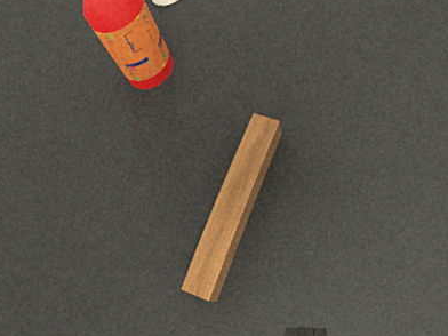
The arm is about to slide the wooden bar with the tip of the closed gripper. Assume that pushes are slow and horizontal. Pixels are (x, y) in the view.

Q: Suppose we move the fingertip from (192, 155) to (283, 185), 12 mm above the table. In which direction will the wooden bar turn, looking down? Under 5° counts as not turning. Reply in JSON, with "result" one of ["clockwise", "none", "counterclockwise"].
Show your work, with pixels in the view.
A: In the view, it goes mostly right.
The center of mass is at (234, 206).
The push's line passes above the center of mass.
Pushing right, above the center of mass, turns it clockwise.
Answer: {"result": "clockwise"}
